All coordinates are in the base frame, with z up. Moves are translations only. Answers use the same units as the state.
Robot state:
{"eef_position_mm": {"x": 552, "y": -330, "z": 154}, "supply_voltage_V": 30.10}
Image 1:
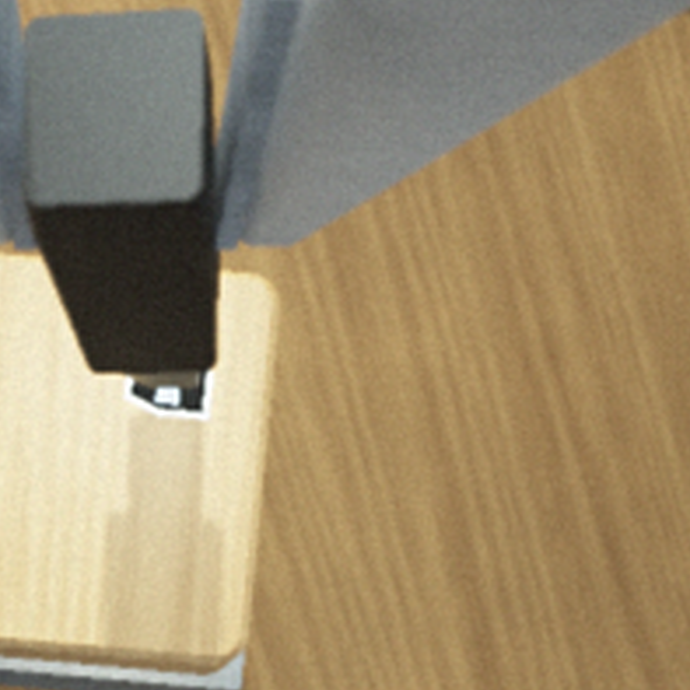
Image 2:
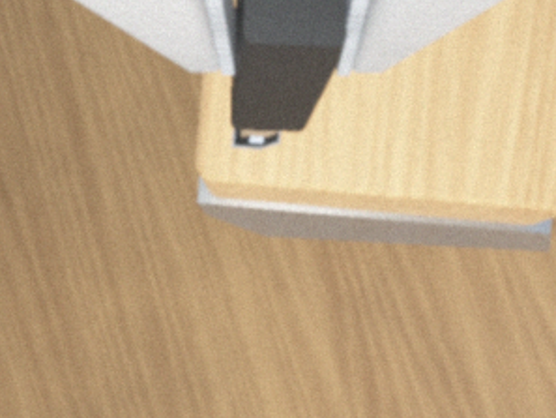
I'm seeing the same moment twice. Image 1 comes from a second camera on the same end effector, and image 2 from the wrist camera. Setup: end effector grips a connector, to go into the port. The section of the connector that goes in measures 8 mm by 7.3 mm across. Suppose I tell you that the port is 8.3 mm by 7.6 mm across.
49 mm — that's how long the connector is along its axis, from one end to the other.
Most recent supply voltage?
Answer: 30.10 V
